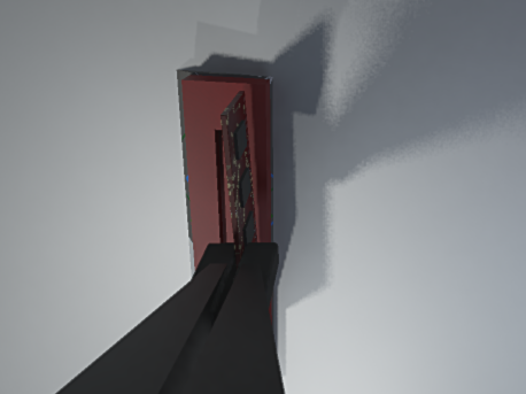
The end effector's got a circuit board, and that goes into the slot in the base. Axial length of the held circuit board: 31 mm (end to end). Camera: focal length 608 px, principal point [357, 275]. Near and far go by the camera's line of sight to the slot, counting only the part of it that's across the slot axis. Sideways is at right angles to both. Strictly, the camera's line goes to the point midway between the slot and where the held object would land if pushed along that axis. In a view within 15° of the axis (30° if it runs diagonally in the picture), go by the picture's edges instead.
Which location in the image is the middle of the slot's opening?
[224, 258]

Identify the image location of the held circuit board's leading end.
[253, 226]

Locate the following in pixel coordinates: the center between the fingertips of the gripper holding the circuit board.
[243, 253]

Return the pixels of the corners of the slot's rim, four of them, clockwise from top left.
[214, 133], [222, 134], [232, 362], [225, 361]

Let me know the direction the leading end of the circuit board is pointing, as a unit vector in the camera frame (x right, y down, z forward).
[-0.01, -0.47, 0.88]

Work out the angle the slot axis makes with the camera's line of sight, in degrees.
27 degrees

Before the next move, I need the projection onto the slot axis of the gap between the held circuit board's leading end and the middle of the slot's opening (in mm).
3 mm

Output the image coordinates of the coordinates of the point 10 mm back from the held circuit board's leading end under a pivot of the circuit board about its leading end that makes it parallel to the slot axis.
[249, 238]

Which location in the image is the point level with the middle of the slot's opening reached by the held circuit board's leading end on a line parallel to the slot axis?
[255, 223]

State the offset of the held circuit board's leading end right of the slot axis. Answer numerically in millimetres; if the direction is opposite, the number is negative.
5

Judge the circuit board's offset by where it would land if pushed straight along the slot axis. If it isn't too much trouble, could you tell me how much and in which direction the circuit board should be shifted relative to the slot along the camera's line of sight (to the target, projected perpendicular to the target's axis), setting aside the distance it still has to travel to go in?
17 mm away from the camera

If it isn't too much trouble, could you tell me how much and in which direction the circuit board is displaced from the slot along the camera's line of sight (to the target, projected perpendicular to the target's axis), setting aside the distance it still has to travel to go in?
17 mm toward the camera

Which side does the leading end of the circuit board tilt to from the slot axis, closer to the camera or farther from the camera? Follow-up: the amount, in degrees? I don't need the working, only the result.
Closer, 2 degrees

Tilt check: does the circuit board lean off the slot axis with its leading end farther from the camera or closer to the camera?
Closer

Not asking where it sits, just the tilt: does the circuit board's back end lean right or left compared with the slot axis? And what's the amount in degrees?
Right, 1 degree

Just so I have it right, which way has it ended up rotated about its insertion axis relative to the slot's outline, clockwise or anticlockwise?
Anticlockwise

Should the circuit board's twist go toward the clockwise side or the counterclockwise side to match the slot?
clockwise
